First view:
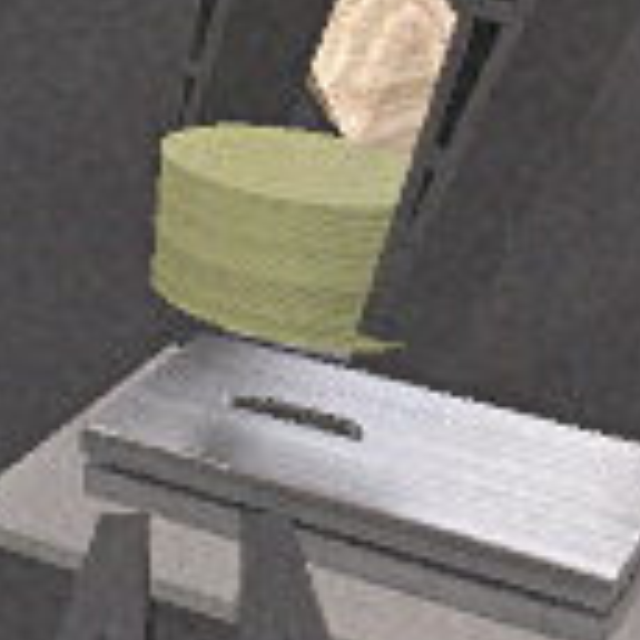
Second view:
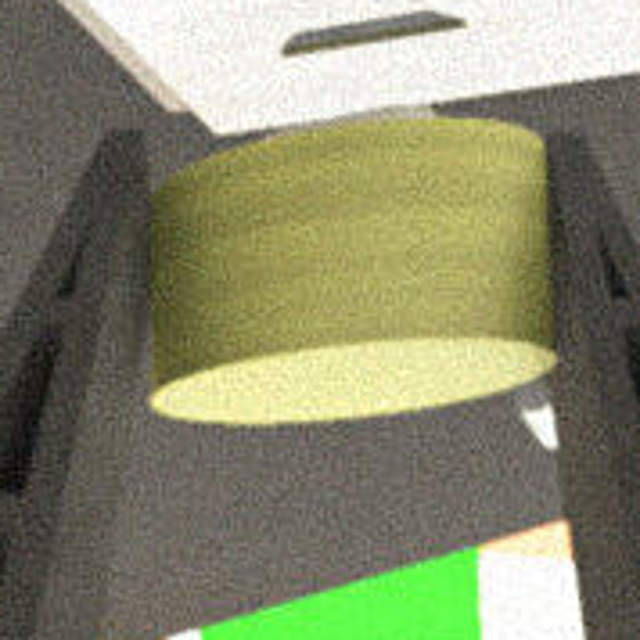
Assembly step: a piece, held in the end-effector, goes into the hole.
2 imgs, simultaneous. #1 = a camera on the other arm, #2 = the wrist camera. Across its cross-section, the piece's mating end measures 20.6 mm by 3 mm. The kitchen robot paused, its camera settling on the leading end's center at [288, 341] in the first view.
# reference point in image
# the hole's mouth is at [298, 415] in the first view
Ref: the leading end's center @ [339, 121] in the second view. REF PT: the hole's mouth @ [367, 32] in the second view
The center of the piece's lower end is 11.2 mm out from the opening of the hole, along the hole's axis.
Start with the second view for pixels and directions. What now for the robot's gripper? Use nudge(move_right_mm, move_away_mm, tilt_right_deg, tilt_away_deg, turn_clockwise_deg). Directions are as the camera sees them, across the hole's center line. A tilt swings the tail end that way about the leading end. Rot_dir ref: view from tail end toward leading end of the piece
nudge(3.0, 0.3, -2, -1, 4)
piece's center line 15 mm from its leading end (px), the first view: [294, 250]
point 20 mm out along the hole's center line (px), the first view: [304, 294]
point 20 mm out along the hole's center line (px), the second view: [368, 198]
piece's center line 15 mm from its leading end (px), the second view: [344, 254]
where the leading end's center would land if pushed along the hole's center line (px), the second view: [340, 30]
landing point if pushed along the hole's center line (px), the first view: [286, 407]
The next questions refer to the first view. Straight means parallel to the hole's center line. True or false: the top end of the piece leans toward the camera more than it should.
True
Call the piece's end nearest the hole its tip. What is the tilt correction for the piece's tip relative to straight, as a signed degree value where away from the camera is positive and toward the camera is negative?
-2°
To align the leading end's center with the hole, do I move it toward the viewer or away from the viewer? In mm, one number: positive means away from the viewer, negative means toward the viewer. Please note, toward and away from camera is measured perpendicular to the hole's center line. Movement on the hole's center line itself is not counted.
-2.3
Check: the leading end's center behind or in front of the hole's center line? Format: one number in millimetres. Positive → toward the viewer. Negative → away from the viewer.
-2.3
